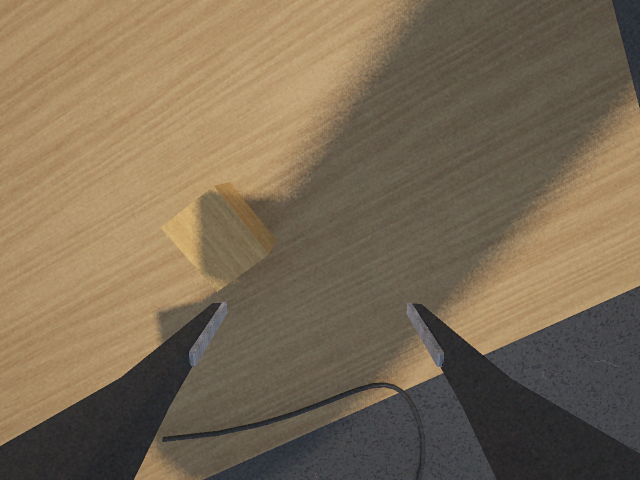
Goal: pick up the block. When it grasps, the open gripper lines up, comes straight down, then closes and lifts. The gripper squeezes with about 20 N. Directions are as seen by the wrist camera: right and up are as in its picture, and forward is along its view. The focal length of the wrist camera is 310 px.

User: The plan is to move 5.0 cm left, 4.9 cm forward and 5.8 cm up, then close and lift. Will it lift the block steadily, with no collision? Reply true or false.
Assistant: false

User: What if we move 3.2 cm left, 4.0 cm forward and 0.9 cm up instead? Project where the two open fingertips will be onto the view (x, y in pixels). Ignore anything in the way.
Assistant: [191, 275] and [329, 276]

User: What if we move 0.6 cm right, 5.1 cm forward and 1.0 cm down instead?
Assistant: [262, 304] and [392, 305]

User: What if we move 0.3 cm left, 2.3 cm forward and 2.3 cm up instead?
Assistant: [235, 252] and [388, 252]

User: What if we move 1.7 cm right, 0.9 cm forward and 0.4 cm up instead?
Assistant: [269, 295] and [437, 296]

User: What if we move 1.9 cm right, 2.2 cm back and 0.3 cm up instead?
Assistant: [262, 311] and [476, 312]

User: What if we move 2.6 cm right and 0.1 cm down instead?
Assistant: [287, 308] and [466, 309]

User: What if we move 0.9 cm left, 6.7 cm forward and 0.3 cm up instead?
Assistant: [244, 280] and [364, 280]

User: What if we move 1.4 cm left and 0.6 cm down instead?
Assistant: [193, 320] and [373, 321]
